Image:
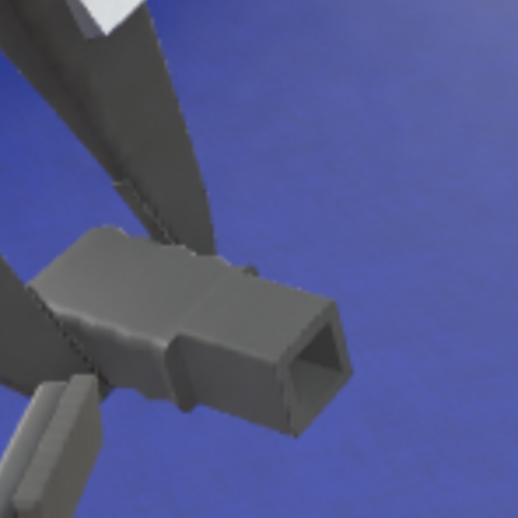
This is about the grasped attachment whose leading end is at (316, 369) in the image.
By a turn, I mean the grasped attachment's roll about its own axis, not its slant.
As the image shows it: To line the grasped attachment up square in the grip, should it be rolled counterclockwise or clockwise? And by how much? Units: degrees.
Counterclockwise, 7 degrees

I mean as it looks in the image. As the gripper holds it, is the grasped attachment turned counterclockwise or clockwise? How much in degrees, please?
Clockwise, 7 degrees

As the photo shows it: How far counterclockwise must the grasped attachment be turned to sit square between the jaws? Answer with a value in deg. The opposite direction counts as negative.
+7
